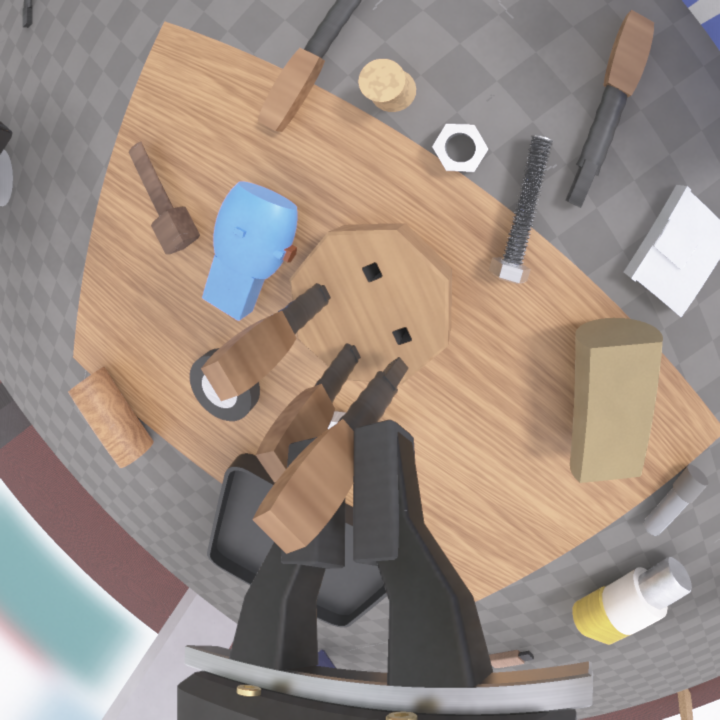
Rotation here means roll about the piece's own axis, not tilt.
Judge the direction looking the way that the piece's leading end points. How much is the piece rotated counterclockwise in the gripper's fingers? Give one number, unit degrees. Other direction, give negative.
18

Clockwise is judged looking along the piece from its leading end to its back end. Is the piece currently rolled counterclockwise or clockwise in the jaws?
clockwise

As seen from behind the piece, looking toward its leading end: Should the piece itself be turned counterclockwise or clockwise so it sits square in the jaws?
clockwise
